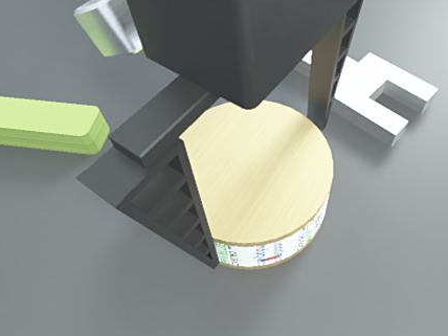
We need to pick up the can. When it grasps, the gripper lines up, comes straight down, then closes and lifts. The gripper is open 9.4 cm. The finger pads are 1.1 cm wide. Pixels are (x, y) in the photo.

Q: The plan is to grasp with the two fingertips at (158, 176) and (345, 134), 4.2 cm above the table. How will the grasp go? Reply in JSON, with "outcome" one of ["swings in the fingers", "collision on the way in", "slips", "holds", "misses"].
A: {"outcome": "misses"}
